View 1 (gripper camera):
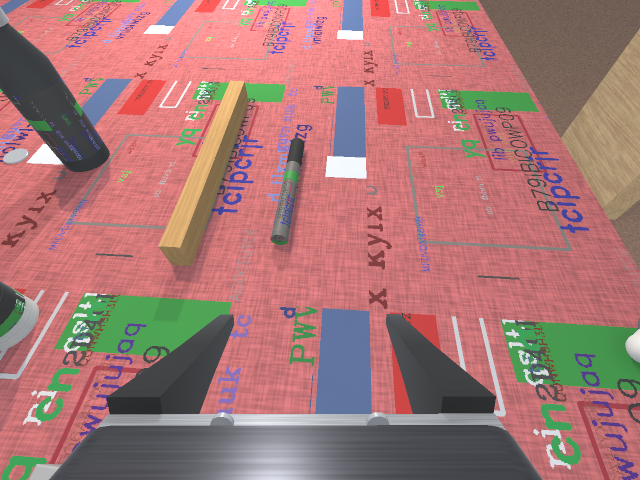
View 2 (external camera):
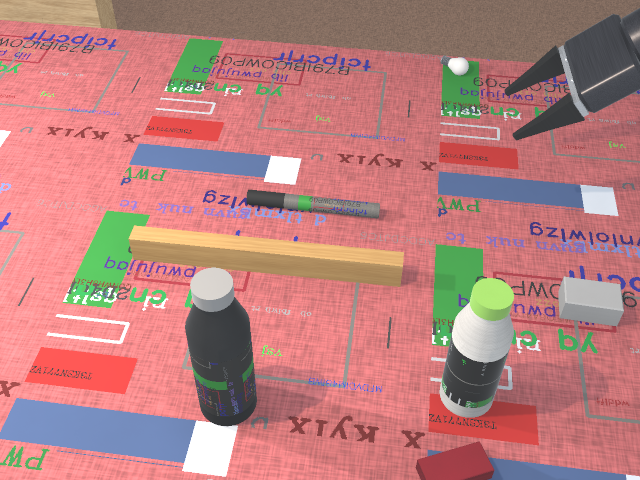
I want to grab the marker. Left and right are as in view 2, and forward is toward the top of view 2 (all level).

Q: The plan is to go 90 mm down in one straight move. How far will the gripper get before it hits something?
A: All the way
